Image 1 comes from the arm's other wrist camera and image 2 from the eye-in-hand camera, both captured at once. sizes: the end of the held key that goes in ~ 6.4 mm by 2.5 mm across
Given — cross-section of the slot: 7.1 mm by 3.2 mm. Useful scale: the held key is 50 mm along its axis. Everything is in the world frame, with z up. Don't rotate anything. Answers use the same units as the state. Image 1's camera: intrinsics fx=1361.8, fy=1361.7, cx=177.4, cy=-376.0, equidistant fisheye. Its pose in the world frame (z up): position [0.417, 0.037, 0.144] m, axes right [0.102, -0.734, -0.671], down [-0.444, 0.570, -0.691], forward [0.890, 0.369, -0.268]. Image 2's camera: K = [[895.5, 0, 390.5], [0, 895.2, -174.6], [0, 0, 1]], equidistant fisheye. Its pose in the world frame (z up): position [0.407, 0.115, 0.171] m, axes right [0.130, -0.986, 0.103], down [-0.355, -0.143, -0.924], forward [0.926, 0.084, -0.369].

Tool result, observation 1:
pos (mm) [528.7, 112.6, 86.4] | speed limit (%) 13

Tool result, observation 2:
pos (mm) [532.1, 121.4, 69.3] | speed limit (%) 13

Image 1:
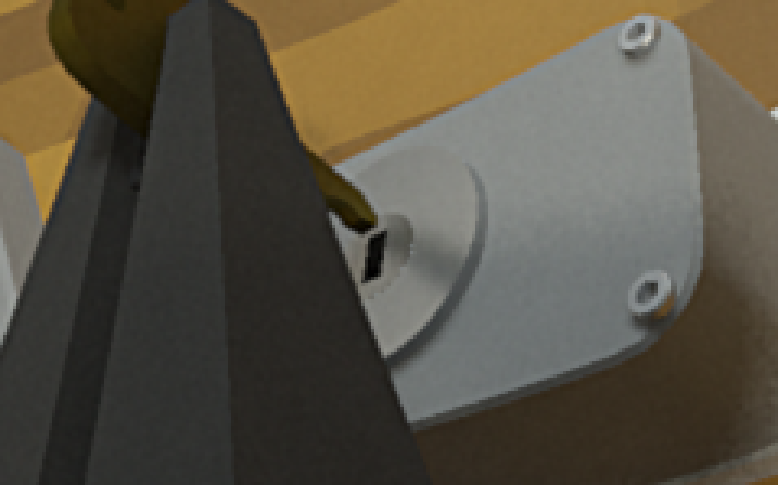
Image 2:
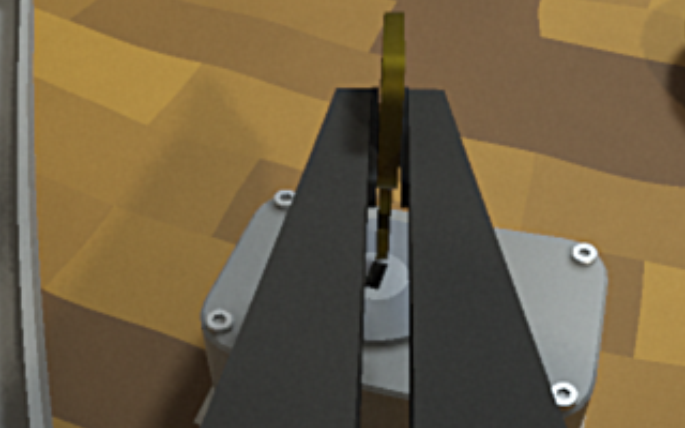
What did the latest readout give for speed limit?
13%

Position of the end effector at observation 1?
[528.7, 112.6, 86.4]
